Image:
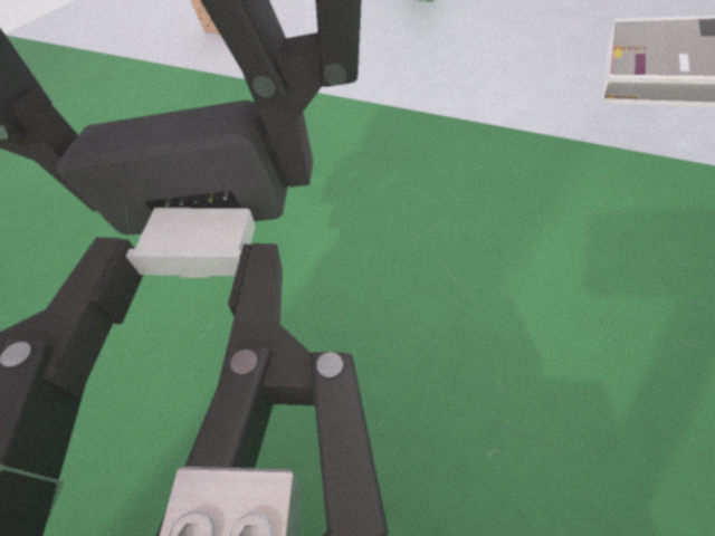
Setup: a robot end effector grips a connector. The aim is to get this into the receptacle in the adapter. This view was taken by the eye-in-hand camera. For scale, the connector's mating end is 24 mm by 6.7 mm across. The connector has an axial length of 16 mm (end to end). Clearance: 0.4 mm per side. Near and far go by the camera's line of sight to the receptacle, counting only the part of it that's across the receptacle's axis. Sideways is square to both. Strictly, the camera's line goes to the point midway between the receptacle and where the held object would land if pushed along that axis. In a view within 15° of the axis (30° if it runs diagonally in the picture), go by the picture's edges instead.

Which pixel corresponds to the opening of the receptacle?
(194, 206)

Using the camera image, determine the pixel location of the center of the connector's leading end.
(206, 217)

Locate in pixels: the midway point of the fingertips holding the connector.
(193, 254)

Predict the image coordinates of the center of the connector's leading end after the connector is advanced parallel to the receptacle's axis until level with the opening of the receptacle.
(211, 203)

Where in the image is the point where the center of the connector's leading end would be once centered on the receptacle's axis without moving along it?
(188, 219)

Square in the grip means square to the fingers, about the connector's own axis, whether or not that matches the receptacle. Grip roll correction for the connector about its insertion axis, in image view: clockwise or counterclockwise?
clockwise

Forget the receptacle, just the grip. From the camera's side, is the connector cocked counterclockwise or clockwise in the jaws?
counterclockwise

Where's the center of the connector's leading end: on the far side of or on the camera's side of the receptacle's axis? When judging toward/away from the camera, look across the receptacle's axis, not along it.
camera's side

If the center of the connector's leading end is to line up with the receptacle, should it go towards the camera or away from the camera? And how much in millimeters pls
away, 3 mm

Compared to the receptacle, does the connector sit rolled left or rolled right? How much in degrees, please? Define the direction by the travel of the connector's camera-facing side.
right, 9°

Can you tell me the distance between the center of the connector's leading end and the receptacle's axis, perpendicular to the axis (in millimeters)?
5 mm
